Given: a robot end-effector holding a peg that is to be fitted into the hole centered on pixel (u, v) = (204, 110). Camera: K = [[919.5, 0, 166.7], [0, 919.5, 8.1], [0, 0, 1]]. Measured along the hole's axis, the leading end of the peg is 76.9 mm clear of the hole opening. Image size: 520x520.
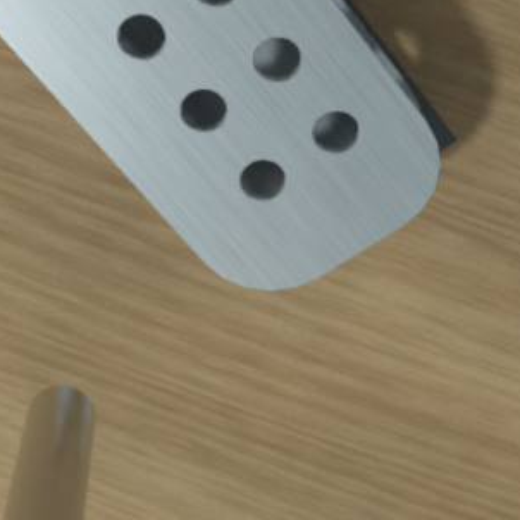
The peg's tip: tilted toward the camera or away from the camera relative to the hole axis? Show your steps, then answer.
Tip at (61, 416)
10 mm back along its center line: (47, 494)
If it were straight, that would be at (43, 507)
The difference has a component of 12.1 px toward the camera
At about 9.08 px/mm, that's 12.1 / 9.08 = 1.3 mm
Its rear end leans asin(1.3 / 10) = 7° that way, so its tip points away from the camera
Answer: away

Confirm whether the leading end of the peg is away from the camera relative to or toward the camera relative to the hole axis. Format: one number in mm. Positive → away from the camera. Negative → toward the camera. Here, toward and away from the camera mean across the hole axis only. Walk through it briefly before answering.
Tip at (61, 416), hole at (204, 110)
Gap along the axis ≈ 76.9 mm
Pushed straight in, it lands at (129, 79)
Its miss has a component of 23.3 px toward the camera
Scale that way ≈ 5.25 px/mm
Offset = 23.3 / 5.25 = 4.4 mm
Answer: -4.4
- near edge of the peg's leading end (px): (63, 385)
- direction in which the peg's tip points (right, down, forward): [0.00, -0.21, 0.98]
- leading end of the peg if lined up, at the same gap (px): (199, 468)
